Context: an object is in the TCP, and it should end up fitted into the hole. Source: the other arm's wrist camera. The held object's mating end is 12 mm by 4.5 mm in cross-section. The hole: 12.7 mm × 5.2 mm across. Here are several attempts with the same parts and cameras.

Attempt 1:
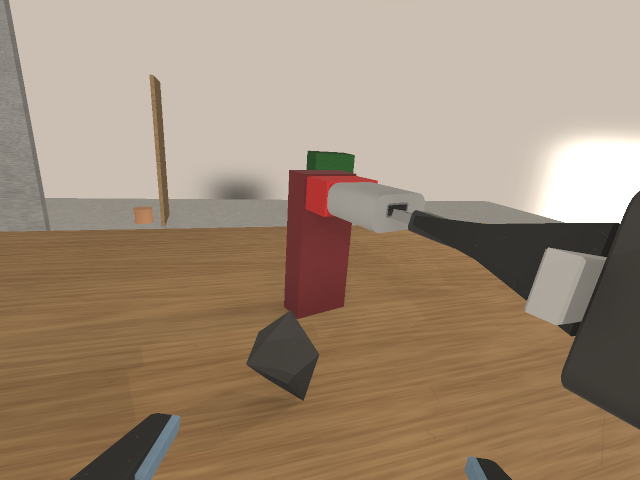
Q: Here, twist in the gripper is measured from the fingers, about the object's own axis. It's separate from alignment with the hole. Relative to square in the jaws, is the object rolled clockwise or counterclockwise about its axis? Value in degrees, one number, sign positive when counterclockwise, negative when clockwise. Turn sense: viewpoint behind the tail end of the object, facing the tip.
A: 0

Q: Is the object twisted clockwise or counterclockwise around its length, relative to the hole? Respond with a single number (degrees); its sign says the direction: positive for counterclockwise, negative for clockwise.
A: -11

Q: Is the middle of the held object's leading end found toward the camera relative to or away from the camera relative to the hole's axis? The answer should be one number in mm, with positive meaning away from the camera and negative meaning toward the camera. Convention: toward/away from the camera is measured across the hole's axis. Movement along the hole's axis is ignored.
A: +0.5

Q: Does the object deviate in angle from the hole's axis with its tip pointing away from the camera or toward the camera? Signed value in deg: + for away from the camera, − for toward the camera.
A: -1

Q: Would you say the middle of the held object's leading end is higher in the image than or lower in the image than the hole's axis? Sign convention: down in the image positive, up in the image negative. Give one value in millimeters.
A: +1.8
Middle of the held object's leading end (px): (400, 214)

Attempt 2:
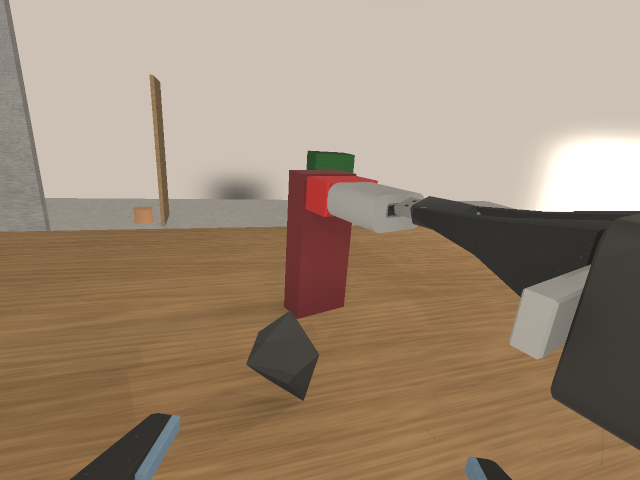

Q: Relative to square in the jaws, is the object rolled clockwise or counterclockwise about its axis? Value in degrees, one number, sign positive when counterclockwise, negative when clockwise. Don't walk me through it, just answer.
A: +20

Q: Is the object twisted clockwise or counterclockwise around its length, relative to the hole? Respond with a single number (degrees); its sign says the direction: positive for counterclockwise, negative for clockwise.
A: +20

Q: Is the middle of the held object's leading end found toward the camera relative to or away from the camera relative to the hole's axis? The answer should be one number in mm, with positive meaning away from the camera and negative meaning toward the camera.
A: +2.5

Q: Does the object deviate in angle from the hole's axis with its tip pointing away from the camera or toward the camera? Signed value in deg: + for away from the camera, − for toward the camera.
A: +2

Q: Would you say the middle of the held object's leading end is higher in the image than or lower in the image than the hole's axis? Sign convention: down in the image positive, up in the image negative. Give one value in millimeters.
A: -2.8
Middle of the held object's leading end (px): (402, 205)

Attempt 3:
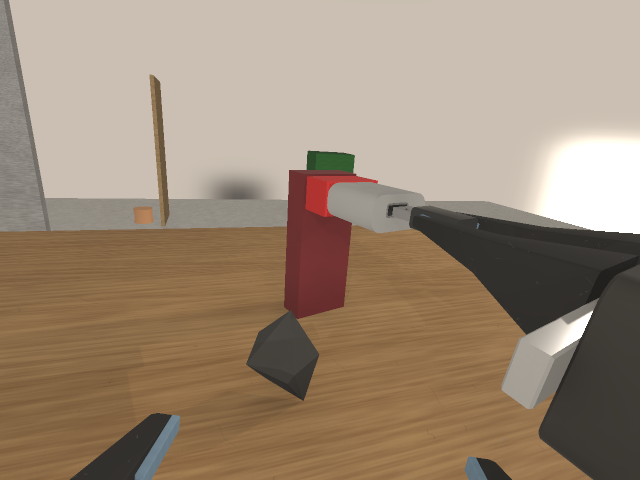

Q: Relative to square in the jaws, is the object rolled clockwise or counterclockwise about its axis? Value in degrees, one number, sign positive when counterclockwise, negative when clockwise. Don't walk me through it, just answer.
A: 0

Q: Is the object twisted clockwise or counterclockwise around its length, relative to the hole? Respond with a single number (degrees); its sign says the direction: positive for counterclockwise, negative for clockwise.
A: 0

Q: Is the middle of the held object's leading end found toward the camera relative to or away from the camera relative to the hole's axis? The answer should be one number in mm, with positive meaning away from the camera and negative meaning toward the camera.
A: 0.0

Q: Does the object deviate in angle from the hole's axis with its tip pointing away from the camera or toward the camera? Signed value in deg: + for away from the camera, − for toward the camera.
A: 0

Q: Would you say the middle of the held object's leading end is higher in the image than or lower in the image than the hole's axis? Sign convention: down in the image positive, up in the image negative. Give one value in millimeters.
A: -0.1
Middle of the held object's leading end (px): (401, 210)

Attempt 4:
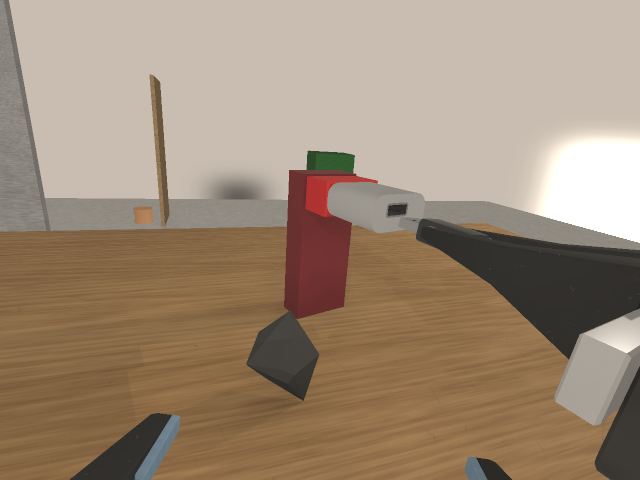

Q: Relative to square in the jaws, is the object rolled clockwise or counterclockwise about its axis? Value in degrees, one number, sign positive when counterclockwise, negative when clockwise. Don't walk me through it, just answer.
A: 0

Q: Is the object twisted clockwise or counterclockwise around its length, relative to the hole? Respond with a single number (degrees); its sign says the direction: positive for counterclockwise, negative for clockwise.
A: -6

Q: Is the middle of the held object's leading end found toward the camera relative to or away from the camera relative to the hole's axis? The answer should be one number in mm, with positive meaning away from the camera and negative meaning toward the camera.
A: -3.1

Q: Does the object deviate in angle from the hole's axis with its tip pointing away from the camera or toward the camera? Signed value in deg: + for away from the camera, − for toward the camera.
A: +1

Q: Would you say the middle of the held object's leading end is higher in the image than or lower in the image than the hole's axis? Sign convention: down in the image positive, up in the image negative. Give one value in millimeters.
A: +4.0
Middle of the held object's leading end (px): (408, 222)

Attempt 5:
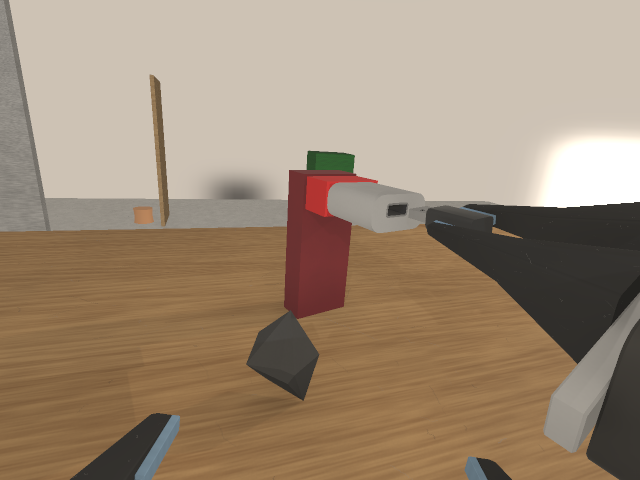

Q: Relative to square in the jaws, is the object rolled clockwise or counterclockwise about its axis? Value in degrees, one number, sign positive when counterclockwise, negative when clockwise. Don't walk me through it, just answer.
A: -11

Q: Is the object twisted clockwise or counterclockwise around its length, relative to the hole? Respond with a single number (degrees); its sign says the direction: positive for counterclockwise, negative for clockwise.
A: +5

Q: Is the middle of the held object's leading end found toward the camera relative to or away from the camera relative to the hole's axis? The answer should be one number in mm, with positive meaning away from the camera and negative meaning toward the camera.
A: +8.2

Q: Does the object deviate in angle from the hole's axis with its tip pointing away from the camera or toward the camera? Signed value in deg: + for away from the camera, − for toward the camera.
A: +4

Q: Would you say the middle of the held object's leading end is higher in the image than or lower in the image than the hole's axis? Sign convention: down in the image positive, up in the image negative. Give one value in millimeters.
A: -2.0
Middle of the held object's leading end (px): (417, 211)

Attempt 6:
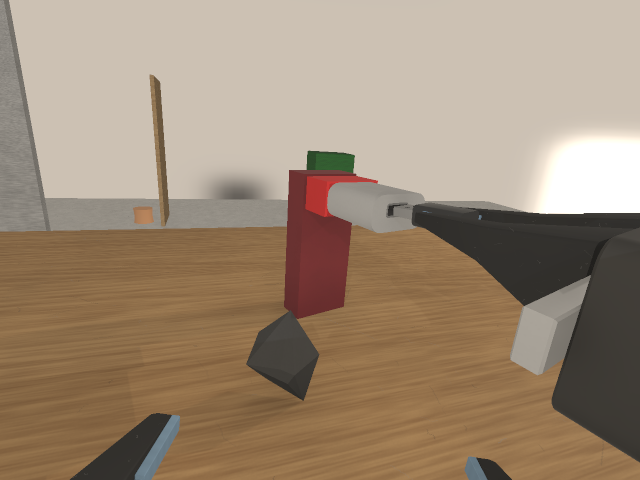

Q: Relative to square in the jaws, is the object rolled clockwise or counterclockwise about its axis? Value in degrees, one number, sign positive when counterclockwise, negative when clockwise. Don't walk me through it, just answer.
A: 0

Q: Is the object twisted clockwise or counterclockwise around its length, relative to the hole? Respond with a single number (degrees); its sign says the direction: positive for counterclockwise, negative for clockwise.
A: +2

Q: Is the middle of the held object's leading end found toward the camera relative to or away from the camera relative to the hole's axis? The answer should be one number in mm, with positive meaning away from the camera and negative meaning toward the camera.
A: +2.1

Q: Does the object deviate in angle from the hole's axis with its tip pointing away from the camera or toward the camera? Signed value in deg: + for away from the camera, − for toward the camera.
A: -3

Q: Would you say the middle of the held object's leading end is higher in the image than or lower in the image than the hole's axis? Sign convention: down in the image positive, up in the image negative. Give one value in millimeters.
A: -0.6
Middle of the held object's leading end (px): (401, 209)

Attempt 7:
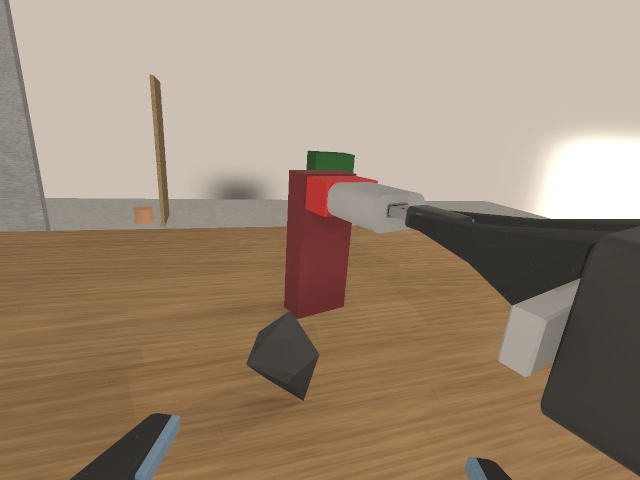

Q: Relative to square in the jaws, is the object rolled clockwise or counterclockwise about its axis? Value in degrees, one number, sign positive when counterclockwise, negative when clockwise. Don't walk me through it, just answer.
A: 0

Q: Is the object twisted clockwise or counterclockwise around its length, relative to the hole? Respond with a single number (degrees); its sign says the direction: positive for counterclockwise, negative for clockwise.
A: 0

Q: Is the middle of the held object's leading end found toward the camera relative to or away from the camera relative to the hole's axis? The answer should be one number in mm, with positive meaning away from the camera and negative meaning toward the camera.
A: 0.0

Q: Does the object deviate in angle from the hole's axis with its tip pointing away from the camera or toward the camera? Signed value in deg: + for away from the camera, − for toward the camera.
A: 0

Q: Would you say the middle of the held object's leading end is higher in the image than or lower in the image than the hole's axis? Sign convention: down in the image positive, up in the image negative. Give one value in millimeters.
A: 0.0
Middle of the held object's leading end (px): (397, 210)
